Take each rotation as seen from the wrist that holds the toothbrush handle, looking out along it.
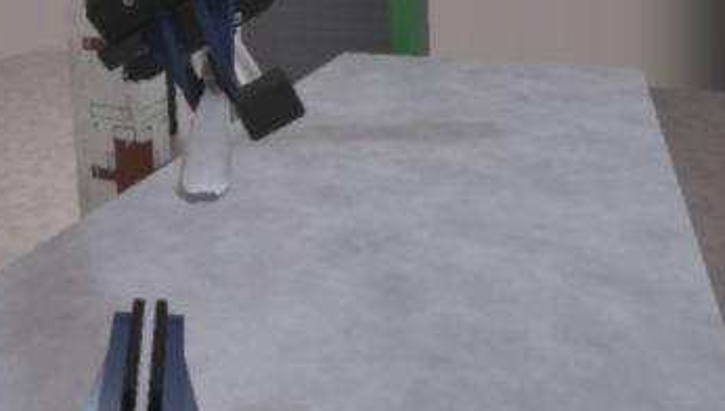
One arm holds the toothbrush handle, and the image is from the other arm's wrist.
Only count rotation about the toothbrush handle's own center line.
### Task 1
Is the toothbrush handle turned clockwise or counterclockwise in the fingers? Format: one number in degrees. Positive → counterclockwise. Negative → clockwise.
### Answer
29
